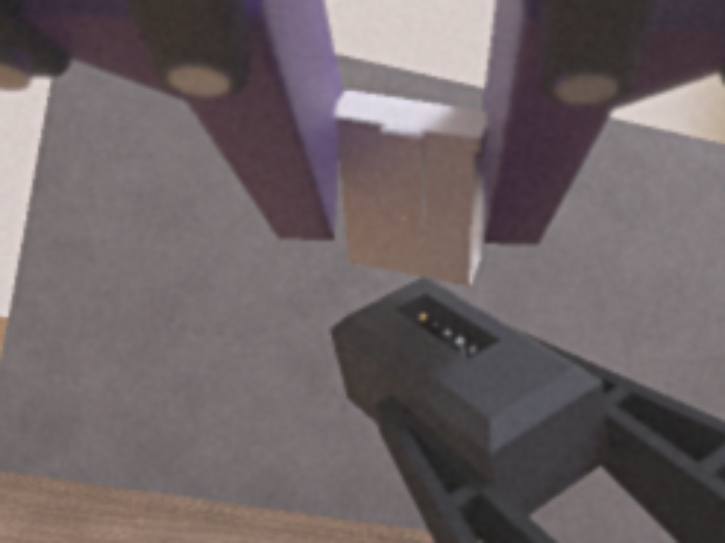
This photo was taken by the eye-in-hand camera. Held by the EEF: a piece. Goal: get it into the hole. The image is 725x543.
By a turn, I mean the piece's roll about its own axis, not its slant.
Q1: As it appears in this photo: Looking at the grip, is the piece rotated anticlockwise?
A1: No
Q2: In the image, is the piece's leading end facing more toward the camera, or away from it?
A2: Away
